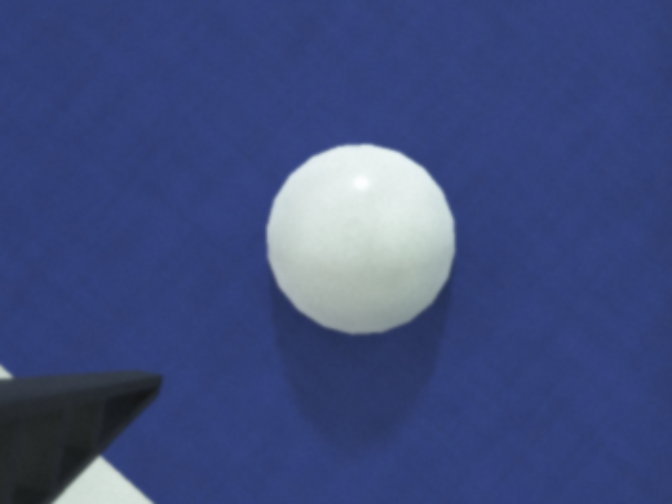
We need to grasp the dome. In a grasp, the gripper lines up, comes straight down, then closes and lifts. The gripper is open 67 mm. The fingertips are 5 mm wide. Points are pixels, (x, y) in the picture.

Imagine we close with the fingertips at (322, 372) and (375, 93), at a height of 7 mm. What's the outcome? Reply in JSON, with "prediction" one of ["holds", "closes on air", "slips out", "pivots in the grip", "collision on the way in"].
{"prediction": "holds"}
